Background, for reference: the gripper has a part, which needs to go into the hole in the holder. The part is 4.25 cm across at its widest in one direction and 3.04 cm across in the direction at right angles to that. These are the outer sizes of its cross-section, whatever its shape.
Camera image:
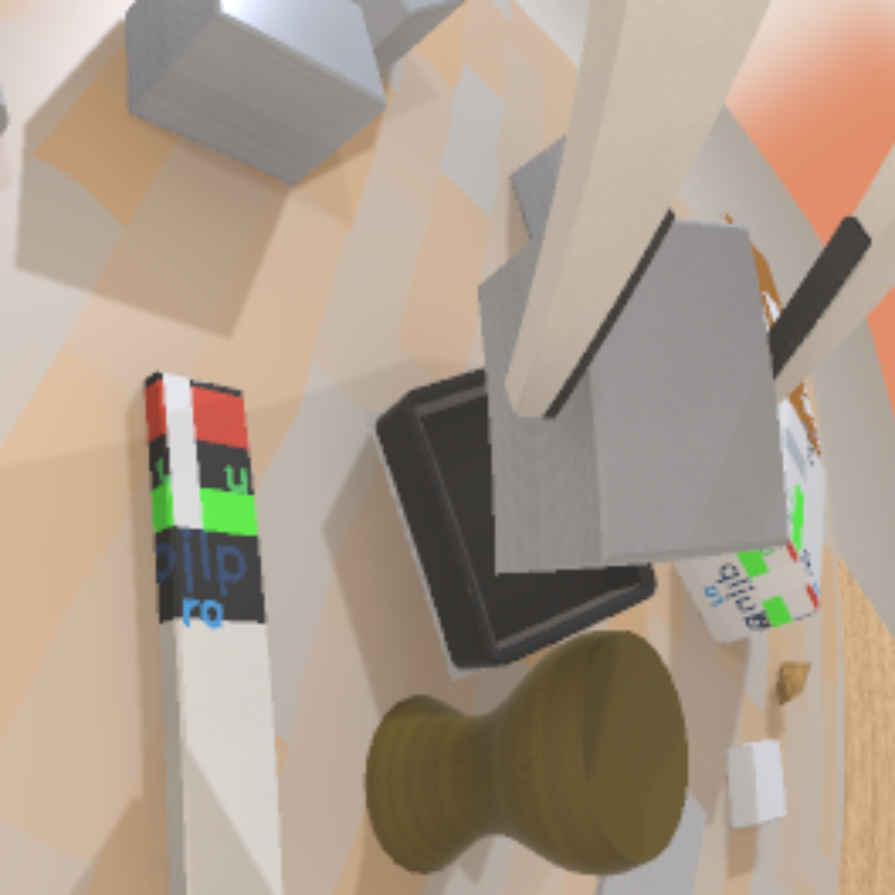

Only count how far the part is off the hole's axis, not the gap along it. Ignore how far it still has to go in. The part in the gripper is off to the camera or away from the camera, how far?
To the camera, 9.4 mm.
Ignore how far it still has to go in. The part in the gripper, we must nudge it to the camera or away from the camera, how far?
Away from the camera, 9.4 mm.
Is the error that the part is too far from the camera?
No
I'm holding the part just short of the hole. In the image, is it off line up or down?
up
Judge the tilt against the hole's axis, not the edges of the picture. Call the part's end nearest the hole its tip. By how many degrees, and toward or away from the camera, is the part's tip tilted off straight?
4.0 degrees, away from the camera.
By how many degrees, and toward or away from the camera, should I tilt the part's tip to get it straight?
4.0 degrees, toward the camera.
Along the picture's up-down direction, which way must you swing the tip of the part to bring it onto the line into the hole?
Downward
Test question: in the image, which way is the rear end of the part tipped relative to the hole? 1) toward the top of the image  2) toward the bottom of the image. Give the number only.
2
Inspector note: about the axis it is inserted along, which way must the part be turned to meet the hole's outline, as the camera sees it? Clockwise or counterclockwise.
counterclockwise
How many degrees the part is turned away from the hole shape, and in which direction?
16.7° clockwise
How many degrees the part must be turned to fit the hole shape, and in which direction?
16.7° counterclockwise
